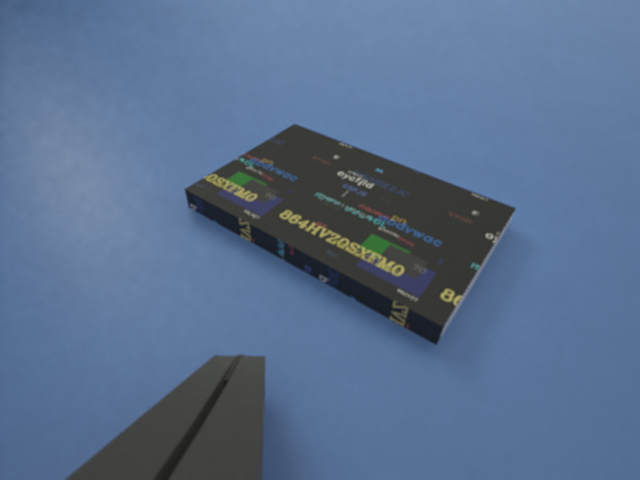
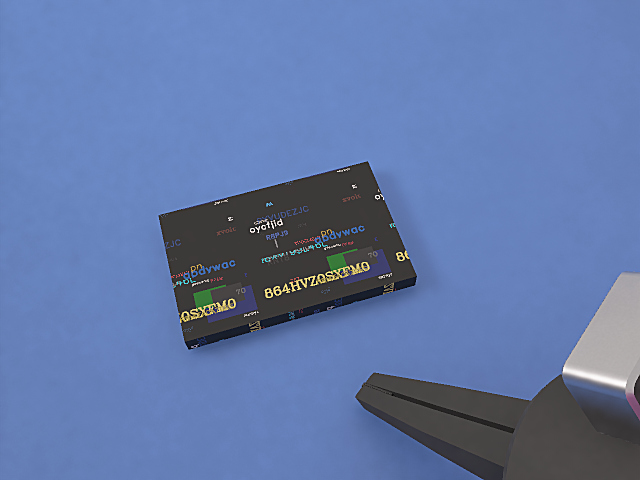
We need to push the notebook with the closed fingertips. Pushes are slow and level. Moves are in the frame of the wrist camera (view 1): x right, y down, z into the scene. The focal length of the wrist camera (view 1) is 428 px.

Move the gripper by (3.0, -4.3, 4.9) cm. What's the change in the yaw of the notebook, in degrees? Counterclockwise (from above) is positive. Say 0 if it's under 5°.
0

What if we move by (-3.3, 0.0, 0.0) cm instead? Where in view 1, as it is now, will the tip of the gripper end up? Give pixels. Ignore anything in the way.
(136, 368)
